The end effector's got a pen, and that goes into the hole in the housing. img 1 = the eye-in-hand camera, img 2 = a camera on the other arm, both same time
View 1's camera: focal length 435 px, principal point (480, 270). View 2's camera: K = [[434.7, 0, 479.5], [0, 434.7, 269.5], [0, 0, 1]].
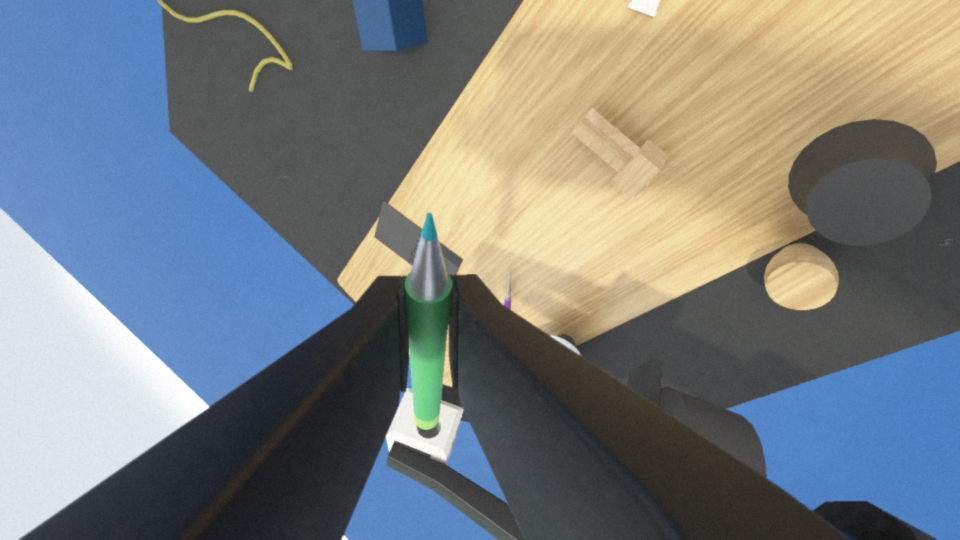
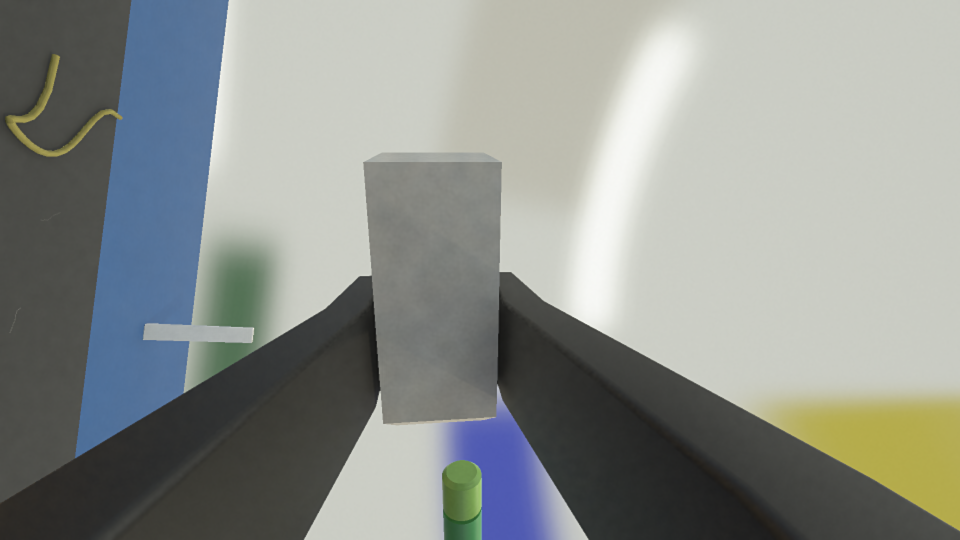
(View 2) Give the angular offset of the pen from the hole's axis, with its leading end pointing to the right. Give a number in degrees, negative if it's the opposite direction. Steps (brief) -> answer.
Leading end at (461, 471)
10 mm back along its center line: (462, 506)
If it were straight, that would be at (461, 507)
The difference has a component of 0.3 px to the right
At about 4.45 px/mm, that's 0.3 / 4.45 = 0.1 mm
Its back end leans asin(0.1 / 10) = 1° that way, so its leading end points to the left
=> -1

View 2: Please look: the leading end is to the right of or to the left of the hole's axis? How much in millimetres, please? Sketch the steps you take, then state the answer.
Leading end at (461, 471), hole at (446, 395)
Gap along the axis ≈ 19.5 mm
Pushed straight in, it lands at (460, 394)
Its miss has a component of 14.2 px to the right
Scale that way ≈ 4.93 px/mm
Offset = 14.2 / 4.93 = 2.9 mm
=> right, 2.9 mm

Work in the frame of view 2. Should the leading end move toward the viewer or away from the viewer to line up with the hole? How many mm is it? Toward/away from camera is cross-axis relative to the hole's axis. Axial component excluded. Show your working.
View 2: leading end at (461, 471), hole at (446, 395)
View 1: leading end at (426, 417), hole at (429, 425)
Let g be the gap along the axis, d the offset away from view 2's camera, and s the offset to the right in view 2
s ≈ 2.9 mm
In view 2 it looks 15.9 mm out along the axis: 0.83 g - 0.56 d + 0.01 s = 15.9
In view 1 it looks -1.1 mm across the axis (right is positive): -0.97 d - 0.25 s = -1.1
Solving: g = 19.4 mm, d = 0.4 mm
=> toward, 0.4 mm

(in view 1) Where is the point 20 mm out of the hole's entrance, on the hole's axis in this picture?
(430, 409)

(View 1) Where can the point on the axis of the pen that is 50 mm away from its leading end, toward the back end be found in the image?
(427, 357)

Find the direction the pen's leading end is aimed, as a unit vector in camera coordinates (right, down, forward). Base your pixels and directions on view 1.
[-0.10, 0.57, 0.81]

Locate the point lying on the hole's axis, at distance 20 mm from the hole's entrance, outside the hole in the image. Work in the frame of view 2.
(448, 475)

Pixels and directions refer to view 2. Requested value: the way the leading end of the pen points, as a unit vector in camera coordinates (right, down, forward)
[0.00, -0.94, -0.33]

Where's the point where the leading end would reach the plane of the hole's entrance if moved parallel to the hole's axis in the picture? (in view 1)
(425, 432)

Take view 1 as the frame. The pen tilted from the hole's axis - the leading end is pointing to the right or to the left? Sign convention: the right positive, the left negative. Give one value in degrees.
1
